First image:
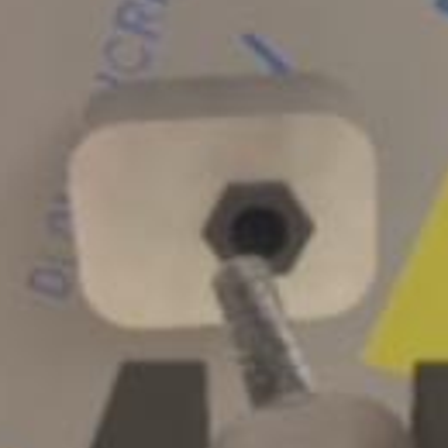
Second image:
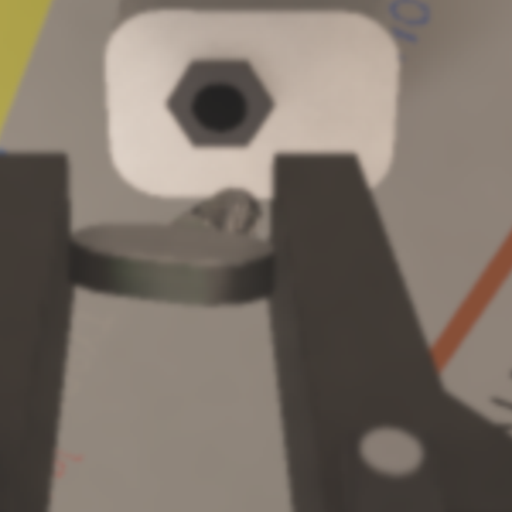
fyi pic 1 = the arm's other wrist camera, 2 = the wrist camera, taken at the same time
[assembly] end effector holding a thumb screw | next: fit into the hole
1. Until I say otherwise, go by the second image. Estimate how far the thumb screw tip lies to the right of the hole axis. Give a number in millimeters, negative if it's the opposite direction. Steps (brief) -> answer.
Tip at (235, 213), hole at (219, 107)
Gap along the axis ≈ 22.9 mm
Pushed straight in, it lands at (240, 132)
Its miss has a component of 22.1 px to the right
Scale that way ≈ 6.46 px/mm
Offset = 22.1 / 6.46 = 3.4 mm
So: +3.4

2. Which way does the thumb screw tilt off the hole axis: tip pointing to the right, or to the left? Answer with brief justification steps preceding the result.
Tip at (235, 213)
30 mm back along its center line: (172, 260)
If it were straight, that would be at (227, 357)
The difference has a component of 61.8 px to the left
At about 8.66 px/mm, that's 61.8 / 8.66 = 7.1 mm
Its tail end leans asin(7.1 / 30) = 14° that way, so its tip points to the right
So: right

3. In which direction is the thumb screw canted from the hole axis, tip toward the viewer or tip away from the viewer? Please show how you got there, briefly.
Tip at (235, 213)
30 mm back along its center line: (172, 260)
If it were straight, that would be at (227, 357)
The difference has a component of 75.7 px toward the viewer
At about 6.88 px/mm, that's 75.7 / 6.88 = 11.0 mm
Its tail end leans asin(11.0 / 30) = 22° that way, so its tip points away from the viewer
So: away

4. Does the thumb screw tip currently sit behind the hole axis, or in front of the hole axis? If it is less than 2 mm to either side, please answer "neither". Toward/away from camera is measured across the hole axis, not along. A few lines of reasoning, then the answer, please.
The second image: tip at (235, 213), hole at (219, 107)
The first image: tip at (240, 276), hole at (258, 233)
Let g be the gap along the axis, d the offset away from the second image's camera, and s the offset to the right in the second image
s ≈ 3.4 mm
In the second image it looks 14.5 mm out along the axis: 0.48 g + 0.88 d - 0.02 s = 14.5
In the first image it looks 5.3 mm out along the axis: 0.41 g - 0.91 d - 0.1 s = 5.3
Solving: g = 22.8 mm, d = 4.1 mm
So: behind

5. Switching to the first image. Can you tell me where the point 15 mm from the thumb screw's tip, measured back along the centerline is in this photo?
(272, 366)

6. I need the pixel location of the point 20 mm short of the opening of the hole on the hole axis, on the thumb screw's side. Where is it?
(264, 294)

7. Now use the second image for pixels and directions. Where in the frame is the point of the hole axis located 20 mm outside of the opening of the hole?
(213, 176)

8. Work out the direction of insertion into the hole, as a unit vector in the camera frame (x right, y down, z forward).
[0.08, -0.47, 0.88]

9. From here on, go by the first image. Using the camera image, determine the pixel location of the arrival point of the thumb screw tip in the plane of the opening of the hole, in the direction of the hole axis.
(235, 207)

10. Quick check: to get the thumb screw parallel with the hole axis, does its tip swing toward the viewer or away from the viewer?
away

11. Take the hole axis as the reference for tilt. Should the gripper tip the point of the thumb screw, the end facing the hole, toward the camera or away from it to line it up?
Away from it
